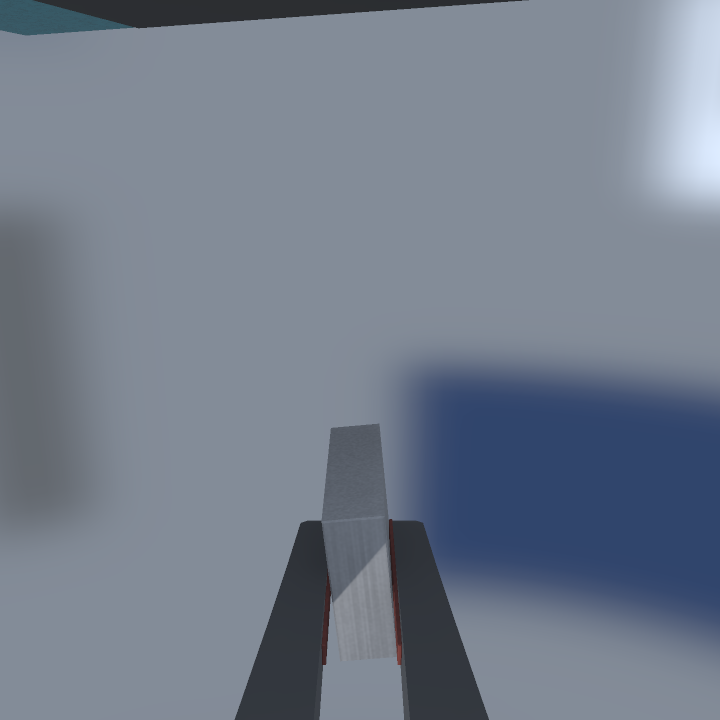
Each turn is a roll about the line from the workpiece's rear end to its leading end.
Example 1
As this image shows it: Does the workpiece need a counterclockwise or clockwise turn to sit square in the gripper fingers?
Clockwise
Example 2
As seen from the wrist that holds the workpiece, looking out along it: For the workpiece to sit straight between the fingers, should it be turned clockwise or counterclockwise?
Clockwise
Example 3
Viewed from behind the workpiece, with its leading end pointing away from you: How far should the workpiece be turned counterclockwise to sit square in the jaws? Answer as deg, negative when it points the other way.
-6
